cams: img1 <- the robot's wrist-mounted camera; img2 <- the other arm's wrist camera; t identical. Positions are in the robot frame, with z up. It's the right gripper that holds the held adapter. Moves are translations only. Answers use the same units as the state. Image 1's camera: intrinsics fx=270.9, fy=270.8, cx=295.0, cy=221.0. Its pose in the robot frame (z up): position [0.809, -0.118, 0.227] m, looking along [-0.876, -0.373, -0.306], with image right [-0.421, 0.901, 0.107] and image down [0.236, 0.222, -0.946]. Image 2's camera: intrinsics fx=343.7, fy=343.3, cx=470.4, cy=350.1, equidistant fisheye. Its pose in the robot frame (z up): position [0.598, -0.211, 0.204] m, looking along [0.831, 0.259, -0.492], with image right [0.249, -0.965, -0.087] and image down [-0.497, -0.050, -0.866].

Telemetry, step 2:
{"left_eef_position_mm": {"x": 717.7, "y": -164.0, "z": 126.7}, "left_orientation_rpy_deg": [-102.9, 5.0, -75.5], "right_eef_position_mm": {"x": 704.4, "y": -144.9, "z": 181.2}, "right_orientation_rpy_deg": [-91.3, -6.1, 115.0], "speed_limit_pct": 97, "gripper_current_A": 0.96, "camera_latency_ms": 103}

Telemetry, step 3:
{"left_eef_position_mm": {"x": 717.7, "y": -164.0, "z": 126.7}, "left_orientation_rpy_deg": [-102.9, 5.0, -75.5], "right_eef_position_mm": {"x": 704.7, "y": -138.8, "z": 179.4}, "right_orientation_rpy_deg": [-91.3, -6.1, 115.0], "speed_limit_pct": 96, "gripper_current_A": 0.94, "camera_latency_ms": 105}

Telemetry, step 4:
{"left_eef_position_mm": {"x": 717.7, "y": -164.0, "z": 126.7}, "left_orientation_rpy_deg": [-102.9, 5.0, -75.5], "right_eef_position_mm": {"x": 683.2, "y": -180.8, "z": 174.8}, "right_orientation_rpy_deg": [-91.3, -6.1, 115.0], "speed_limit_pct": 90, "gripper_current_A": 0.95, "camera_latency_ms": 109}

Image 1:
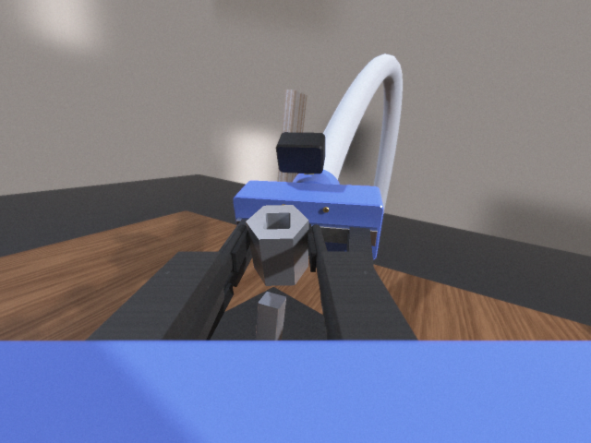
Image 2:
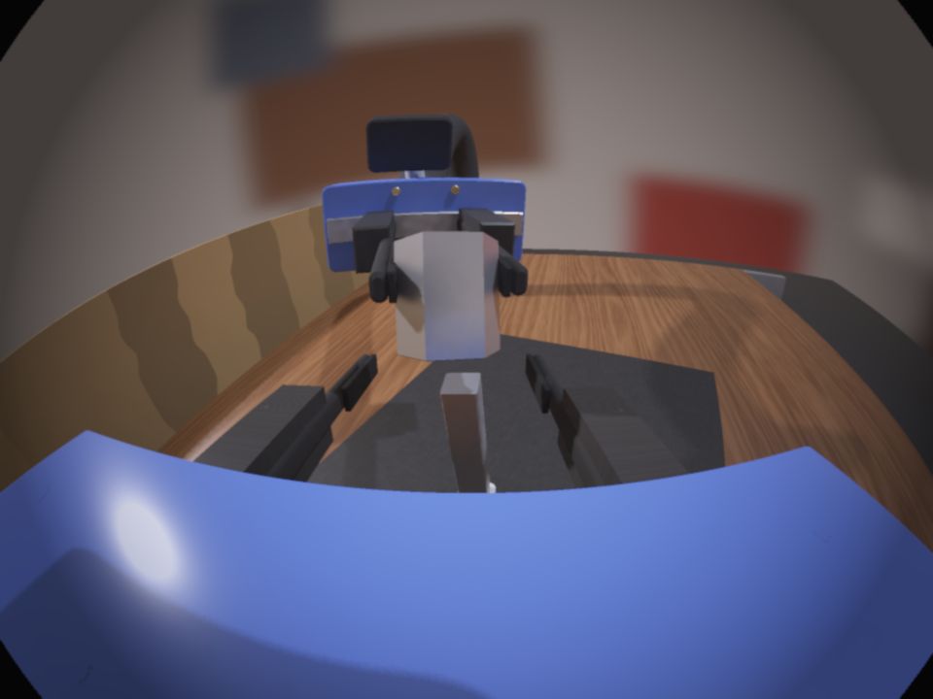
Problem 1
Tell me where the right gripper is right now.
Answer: {"x": 683.2, "y": -180.8, "z": 174.8}

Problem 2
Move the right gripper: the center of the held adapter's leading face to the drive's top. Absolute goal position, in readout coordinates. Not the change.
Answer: {"x": 691.5, "y": -180.2, "z": 157.8}

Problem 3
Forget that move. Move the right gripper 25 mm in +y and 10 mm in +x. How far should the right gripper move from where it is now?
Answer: {"x": 10.0, "y": 25.0, "z": 0.0}

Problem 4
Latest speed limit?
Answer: 90%
